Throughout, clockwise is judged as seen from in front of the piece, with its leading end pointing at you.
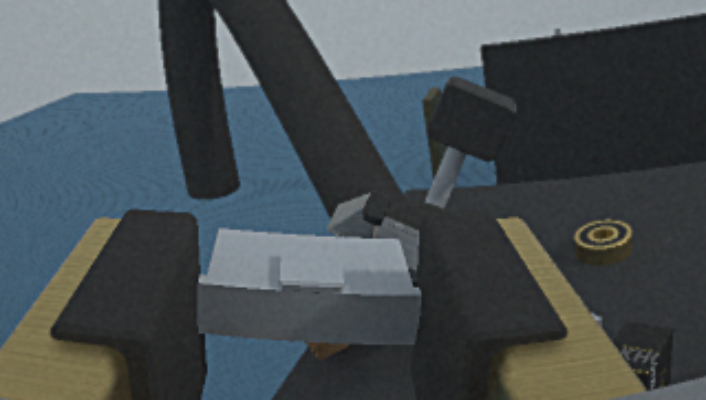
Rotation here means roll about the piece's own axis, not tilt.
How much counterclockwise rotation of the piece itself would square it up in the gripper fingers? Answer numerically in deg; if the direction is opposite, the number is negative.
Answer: -4
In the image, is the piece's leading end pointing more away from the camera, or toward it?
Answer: away
